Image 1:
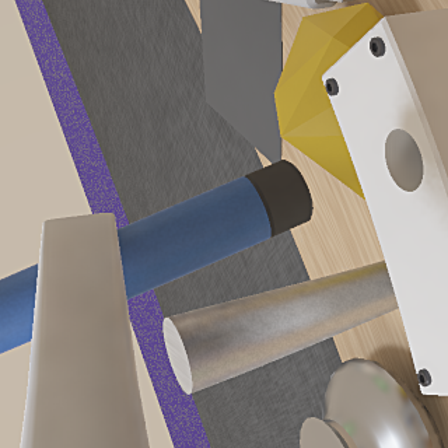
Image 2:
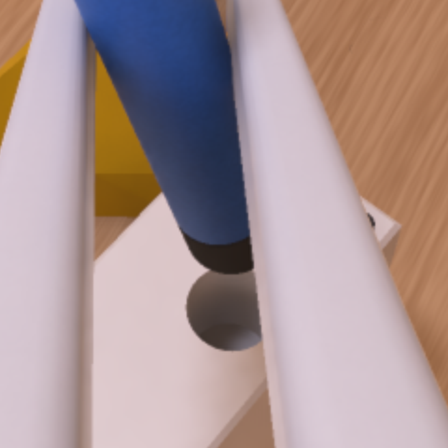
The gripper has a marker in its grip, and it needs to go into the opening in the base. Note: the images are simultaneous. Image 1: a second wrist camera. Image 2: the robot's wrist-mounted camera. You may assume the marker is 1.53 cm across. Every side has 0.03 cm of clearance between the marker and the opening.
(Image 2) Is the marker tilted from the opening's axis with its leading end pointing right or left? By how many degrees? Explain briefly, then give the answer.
Leading end at (234, 231)
50 mm back along its center line: (166, 52)
If it were straight, that would be at (243, 51)
The difference has a component of 76.6 px left
At about 8.17 px/mm, that's 76.6 / 8.17 = 9.4 mm
Its back end leans asin(9.4 / 50) = 11° that way, so its leading end points right
Final answer: 11 degrees right

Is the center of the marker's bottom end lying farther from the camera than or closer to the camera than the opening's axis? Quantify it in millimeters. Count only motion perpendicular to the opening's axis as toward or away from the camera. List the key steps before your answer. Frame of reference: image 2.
Image 2: leading end at (234, 231), opening at (231, 307)
Image 1: leading end at (298, 189), opening at (403, 160)
Let g be the gap along the axis, d the offset away from image 2's camera, and s the offset to the right in image 2
s ≈ 0.0 mm
In image 2 it looks 11.5 mm out along the axis: 0.38 g + 0.92 d = 11.5
In image 1 it looks 25.1 mm out along the axis: 0.81 g + 0.4 d - 0.42 s = 25.1
Solving: g = 31.2 mm, d = -0.4 mm
Final answer: 0.4 mm closer
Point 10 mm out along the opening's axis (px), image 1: (371, 168)
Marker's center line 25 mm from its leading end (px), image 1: (201, 231)
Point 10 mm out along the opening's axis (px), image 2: (232, 284)
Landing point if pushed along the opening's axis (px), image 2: (231, 308)
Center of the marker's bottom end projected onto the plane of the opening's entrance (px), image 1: (403, 161)
